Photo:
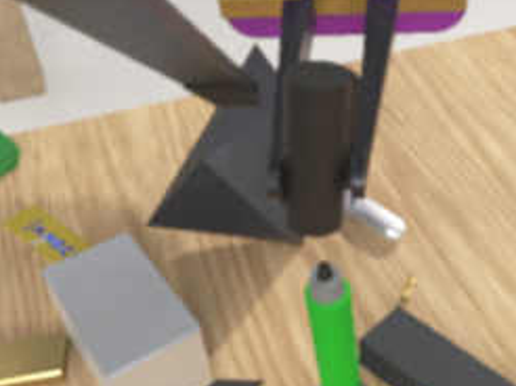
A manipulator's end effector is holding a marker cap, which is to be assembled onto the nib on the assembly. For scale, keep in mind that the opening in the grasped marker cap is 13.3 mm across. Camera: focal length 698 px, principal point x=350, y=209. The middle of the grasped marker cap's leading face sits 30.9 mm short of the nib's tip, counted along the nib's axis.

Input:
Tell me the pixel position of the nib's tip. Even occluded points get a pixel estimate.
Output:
x=323, y=264
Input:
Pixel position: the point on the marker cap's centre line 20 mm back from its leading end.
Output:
x=315, y=162
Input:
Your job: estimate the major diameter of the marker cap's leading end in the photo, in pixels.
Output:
58 px
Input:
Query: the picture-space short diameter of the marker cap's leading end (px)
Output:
35 px
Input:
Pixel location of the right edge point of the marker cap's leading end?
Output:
x=343, y=219
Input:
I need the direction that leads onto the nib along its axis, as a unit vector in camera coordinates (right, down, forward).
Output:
[0.07, 0.72, 0.69]
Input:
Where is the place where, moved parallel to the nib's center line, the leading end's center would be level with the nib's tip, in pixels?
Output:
x=324, y=287
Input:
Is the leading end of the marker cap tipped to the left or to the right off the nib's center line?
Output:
left
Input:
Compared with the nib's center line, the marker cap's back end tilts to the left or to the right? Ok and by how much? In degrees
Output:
right, 7.7°
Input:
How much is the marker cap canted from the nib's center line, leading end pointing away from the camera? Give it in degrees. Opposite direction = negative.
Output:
-6.9
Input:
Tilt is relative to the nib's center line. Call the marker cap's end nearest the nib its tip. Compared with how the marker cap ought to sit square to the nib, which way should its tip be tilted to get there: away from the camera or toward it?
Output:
Away from the camera
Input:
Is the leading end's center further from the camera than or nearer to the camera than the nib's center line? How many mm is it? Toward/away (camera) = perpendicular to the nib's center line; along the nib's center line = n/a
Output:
nearer, 9.9 mm
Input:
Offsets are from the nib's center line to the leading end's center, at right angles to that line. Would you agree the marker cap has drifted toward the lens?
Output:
Yes
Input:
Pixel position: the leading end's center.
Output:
x=314, y=220
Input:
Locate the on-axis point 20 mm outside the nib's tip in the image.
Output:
x=317, y=222
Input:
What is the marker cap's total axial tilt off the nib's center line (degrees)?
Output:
10.4°
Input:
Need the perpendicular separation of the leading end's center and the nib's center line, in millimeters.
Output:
9.9 mm
